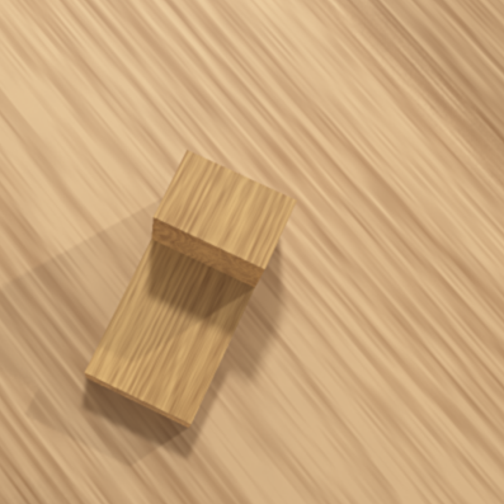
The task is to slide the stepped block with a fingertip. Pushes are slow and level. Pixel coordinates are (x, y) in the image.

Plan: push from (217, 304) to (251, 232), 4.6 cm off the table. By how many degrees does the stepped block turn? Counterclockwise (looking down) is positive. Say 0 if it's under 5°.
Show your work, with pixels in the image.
In the image, it goes mostly up.
The center of mass is at (199, 268). Projected to the push's height, it's at (204, 252).
The push's line passes right of the center of mass.
Pushing up, right of the center of mass, turns it counterclockwise.
Answer: 12
